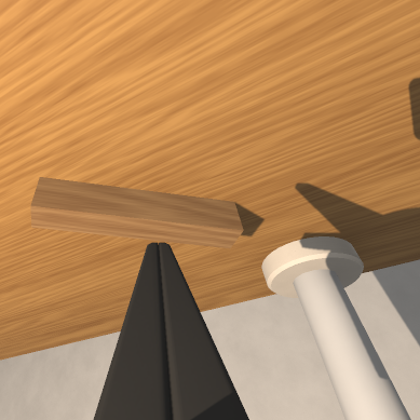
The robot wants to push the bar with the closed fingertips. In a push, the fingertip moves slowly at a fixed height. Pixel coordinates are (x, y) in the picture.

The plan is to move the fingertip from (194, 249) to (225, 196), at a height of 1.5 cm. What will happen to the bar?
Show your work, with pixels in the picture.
In the picture, it goes mostly up.
The center of mass is at (138, 213).
The push's line passes right of the center of mass.
Pushing up, right of the center of mass, turns it counterclockwise.
Answer: It slides, and turns counterclockwise by about 30° (seen from above).
